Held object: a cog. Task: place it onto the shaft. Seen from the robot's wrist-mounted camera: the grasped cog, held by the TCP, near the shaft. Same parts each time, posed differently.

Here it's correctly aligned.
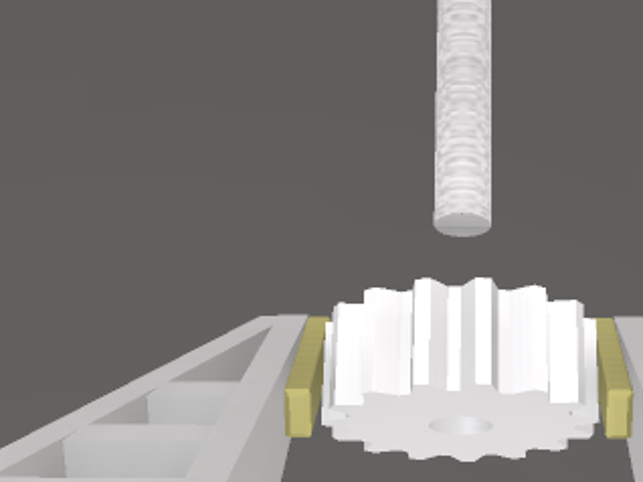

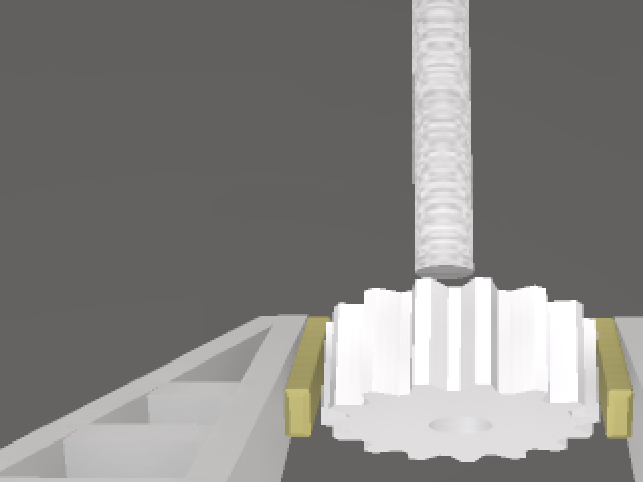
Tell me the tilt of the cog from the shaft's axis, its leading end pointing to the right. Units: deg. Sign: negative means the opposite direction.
+1.4

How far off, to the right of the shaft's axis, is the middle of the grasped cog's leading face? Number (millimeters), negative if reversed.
+1.5
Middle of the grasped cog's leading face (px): x=461, y=328

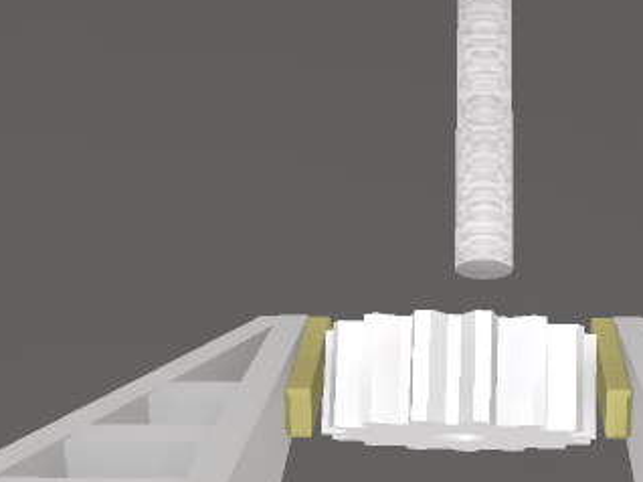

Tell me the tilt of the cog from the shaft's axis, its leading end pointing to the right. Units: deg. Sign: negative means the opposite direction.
+1.2

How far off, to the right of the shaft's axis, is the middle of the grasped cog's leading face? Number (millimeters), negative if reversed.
-1.9
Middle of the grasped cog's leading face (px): x=462, y=336

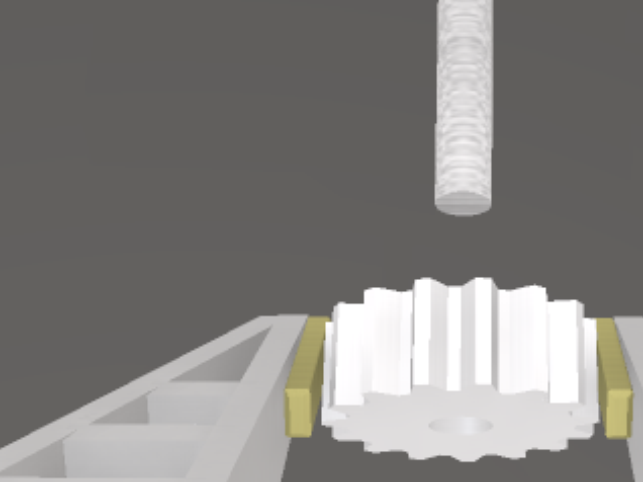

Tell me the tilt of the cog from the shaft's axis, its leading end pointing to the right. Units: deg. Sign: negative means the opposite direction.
0.0

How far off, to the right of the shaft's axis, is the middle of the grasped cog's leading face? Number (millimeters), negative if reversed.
-0.1
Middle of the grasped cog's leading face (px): x=461, y=328
